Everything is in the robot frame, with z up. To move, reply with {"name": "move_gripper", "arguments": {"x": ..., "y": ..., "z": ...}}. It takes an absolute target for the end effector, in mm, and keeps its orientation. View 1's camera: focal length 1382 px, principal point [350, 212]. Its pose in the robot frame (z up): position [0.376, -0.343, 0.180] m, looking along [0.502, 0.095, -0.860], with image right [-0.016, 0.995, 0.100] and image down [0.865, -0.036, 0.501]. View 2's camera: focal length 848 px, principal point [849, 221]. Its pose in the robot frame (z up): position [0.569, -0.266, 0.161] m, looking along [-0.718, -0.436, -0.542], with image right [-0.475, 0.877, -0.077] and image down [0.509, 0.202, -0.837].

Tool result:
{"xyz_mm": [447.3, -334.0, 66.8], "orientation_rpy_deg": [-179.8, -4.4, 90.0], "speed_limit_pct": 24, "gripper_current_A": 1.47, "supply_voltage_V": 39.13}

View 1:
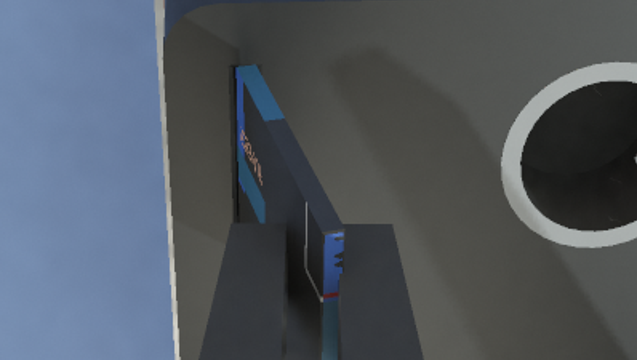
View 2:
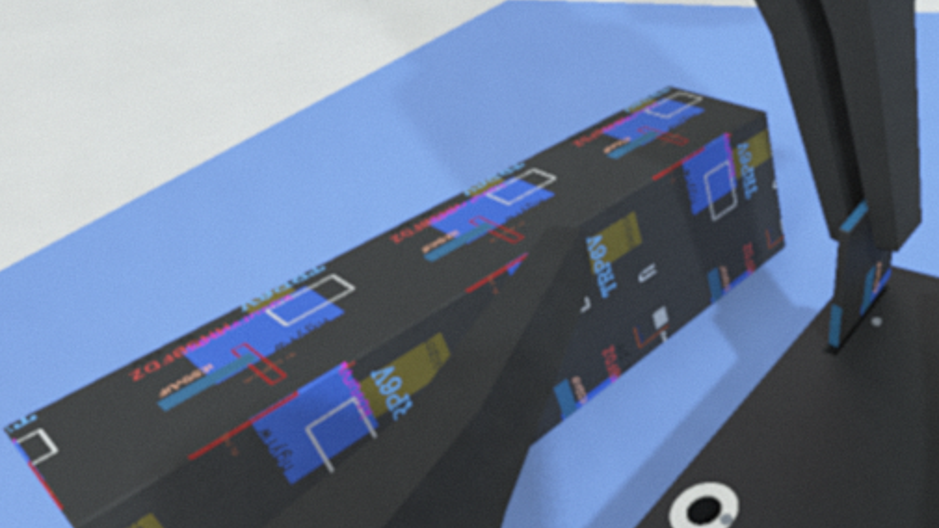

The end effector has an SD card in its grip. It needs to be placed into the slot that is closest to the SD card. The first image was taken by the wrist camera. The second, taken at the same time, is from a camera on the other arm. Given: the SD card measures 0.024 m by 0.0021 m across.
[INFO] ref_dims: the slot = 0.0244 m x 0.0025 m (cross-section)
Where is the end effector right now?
[447.3, -334.0, 66.8]
